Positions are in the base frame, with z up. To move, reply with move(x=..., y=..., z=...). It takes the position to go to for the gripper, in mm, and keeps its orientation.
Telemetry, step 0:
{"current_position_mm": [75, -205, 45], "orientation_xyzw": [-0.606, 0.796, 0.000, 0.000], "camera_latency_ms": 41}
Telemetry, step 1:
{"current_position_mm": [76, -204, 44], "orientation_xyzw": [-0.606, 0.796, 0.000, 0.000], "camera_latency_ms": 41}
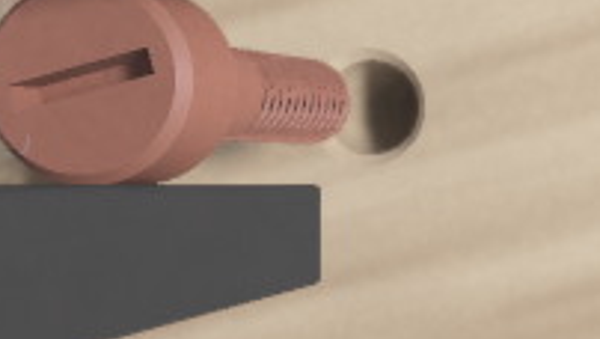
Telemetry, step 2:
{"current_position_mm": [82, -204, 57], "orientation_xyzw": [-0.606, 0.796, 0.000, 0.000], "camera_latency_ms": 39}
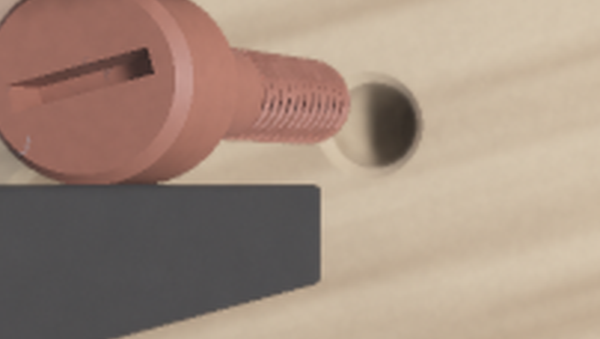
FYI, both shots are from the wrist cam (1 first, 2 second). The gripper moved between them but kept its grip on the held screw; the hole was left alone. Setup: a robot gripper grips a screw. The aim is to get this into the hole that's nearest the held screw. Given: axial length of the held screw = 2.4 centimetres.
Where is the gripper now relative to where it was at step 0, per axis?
[7, 1, 12]

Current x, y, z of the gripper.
[82, -204, 57]

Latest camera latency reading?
39 ms
